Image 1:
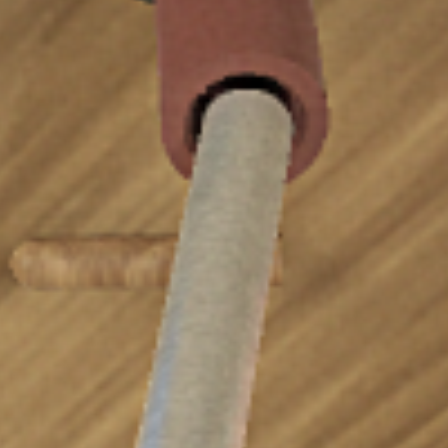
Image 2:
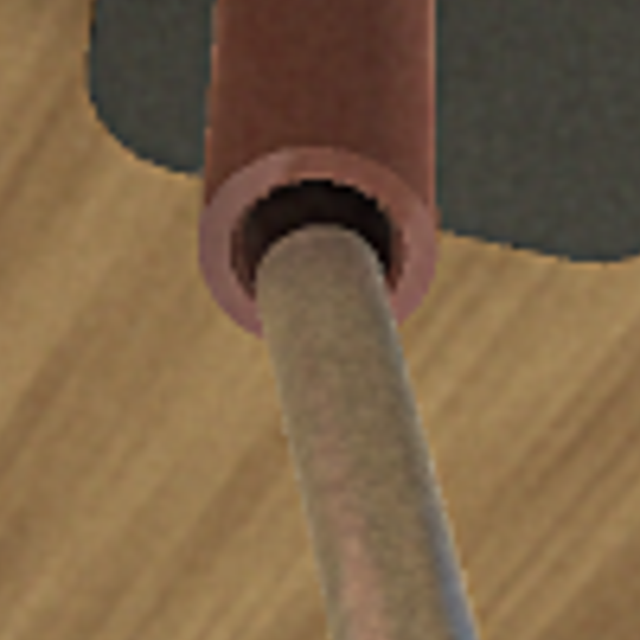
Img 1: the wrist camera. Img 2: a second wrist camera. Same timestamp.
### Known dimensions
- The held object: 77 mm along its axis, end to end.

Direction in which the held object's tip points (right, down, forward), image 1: [0.16, -0.76, 0.62]
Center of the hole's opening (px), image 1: (244, 126)
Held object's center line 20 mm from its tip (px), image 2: (364, 472)
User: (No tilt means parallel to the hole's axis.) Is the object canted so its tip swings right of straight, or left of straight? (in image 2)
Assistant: Left
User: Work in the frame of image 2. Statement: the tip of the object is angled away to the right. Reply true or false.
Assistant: false
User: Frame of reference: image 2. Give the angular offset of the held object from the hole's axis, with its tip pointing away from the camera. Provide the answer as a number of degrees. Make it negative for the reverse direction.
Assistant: +1.3
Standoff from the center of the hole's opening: 1.7 mm
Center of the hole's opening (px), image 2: (317, 252)
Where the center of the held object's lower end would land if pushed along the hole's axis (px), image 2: (318, 265)
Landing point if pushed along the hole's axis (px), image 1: (246, 117)
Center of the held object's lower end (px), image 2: (317, 281)
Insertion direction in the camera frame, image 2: [0.00, -0.78, 0.63]
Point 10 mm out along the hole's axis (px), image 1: (251, 192)
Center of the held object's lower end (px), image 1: (247, 128)
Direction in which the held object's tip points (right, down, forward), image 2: [-0.16, -0.76, 0.63]
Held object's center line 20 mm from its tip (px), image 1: (223, 263)
